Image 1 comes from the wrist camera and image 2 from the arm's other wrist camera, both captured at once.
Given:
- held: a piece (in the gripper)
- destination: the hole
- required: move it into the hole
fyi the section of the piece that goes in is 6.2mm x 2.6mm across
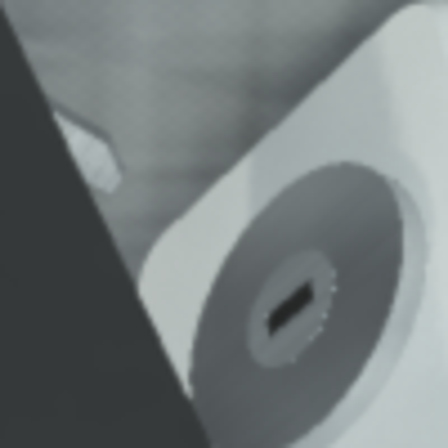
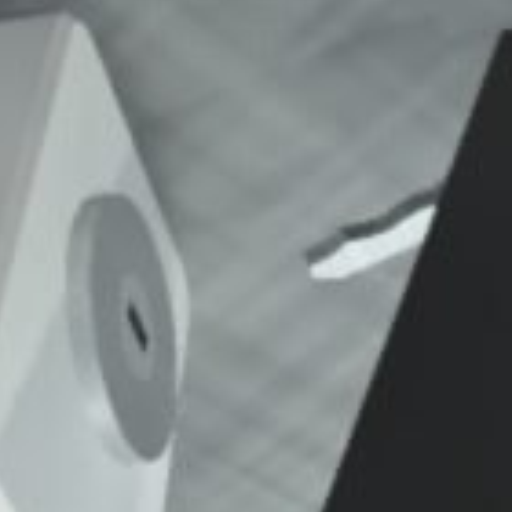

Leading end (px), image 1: (117, 180)
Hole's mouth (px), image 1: (289, 308)
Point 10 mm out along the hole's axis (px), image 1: (205, 266)
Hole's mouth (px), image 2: (137, 326)
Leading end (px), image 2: (308, 264)
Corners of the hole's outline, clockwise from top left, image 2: (130, 297), (147, 337), (144, 355), (126, 316)
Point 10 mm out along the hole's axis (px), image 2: (223, 315)
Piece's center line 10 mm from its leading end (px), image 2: (387, 228)
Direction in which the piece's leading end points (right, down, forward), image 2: [-0.91, 0.42, -0.08]
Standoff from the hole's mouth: 19.7 mm
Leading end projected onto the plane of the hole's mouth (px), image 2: (143, 287)
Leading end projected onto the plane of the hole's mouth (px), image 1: (281, 262)

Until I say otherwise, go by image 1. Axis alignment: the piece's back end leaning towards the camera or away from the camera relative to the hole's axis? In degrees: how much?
Away, 18.0 degrees

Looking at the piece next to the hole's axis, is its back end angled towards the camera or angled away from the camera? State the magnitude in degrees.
Away, 18.0 degrees

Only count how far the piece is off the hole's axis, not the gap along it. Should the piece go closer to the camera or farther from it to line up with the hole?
Closer

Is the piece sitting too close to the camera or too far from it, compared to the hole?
Too far
